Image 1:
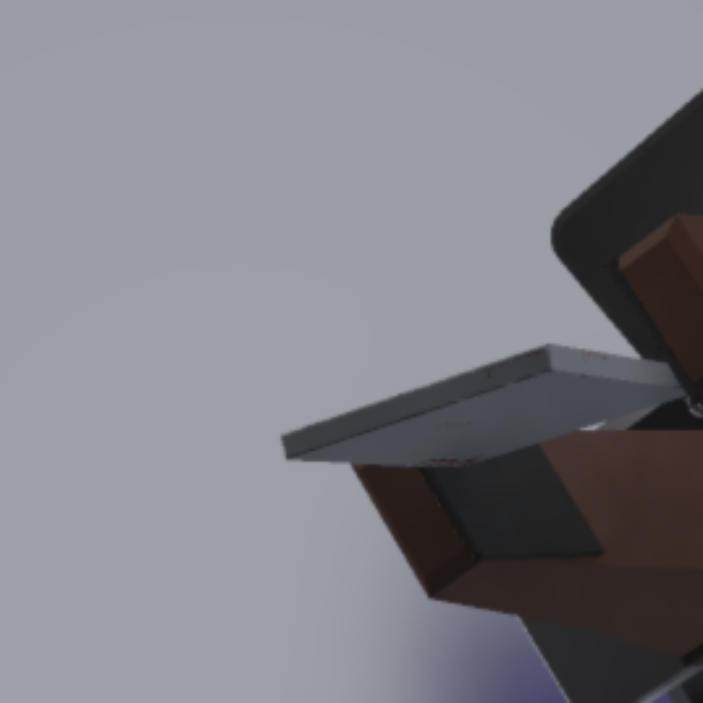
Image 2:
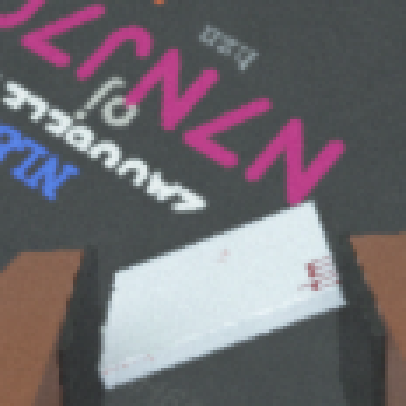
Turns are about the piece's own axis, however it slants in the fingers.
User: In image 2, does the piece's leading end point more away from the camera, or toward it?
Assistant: away
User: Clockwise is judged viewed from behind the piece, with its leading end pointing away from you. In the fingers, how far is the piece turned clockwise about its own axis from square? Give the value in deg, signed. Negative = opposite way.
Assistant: -18
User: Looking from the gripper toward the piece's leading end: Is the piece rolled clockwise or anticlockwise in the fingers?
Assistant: anticlockwise
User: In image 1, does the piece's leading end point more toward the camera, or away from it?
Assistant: toward
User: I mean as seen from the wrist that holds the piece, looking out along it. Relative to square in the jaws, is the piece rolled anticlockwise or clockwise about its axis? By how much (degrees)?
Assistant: 18° anticlockwise
